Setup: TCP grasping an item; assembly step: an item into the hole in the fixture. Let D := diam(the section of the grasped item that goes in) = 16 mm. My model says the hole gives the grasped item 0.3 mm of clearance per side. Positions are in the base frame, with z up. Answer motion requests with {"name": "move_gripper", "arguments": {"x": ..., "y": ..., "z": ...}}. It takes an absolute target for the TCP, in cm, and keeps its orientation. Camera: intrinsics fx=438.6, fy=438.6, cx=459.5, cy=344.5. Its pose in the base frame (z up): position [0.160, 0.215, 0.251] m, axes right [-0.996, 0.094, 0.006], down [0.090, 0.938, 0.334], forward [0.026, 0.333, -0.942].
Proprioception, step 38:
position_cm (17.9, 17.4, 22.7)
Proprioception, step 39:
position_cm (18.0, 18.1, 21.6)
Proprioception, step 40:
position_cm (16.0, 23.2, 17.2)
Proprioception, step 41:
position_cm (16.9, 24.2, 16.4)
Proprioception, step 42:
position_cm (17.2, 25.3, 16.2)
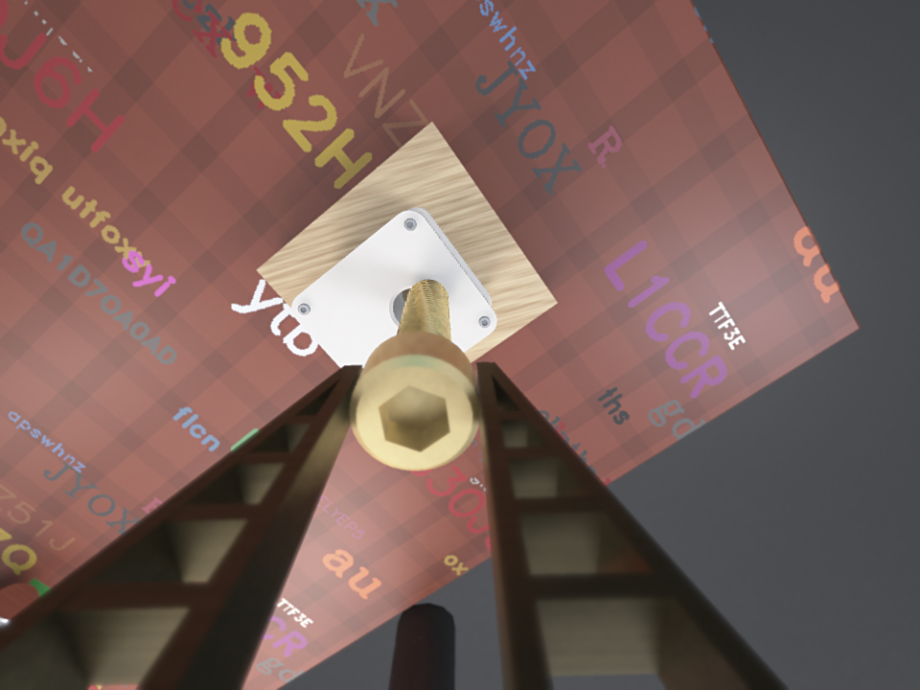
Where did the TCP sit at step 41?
(16.9, 24.2, 16.4)
